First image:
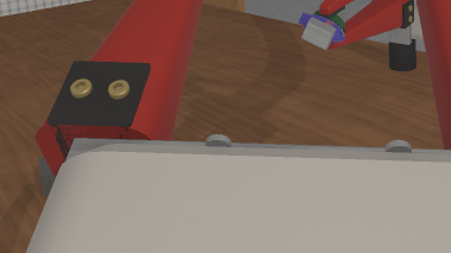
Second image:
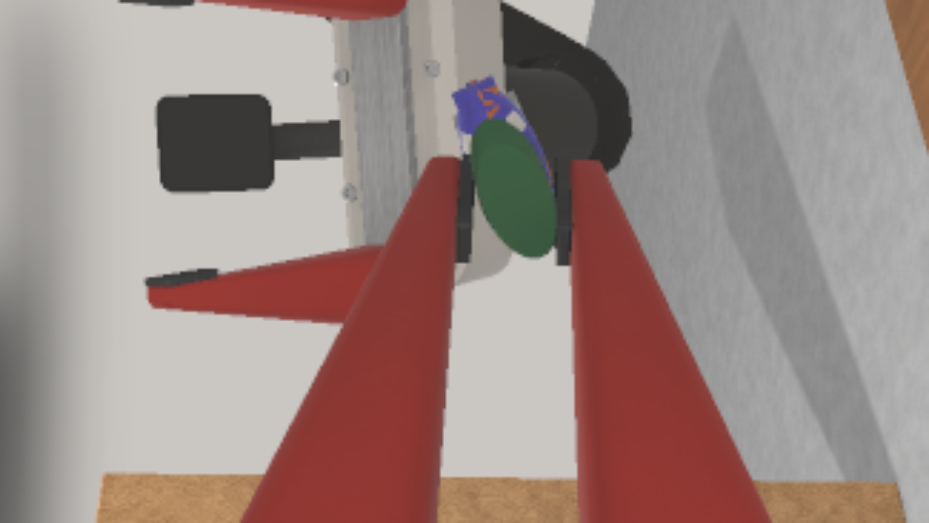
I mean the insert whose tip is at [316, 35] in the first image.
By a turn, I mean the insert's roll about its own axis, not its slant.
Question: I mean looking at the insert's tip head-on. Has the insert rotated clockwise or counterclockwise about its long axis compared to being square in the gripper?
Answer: Clockwise
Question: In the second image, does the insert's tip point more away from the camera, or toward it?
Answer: Away
